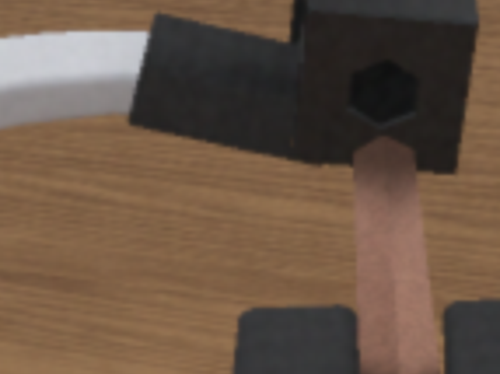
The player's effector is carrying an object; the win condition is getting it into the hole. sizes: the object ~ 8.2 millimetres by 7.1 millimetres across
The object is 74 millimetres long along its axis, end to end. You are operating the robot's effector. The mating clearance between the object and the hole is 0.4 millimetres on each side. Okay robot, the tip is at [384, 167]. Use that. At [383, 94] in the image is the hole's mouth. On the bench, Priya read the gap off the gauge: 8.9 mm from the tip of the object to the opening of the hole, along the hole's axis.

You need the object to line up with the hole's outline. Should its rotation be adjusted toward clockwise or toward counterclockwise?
It should be adjusted toward clockwise.

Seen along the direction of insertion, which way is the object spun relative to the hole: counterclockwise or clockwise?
It's spun counterclockwise.

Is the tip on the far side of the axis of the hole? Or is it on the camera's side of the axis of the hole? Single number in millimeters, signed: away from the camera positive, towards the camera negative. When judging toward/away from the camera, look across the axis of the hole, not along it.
4.7

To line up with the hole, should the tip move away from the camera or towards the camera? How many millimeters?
4.7 mm towards

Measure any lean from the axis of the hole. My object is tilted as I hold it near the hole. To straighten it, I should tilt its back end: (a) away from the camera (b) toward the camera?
a

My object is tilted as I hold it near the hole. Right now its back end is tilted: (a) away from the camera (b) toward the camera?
b

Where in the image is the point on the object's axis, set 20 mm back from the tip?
[389, 240]

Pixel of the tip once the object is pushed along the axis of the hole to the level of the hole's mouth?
[383, 127]

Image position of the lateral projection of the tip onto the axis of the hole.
[384, 133]

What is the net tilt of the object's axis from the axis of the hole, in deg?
11
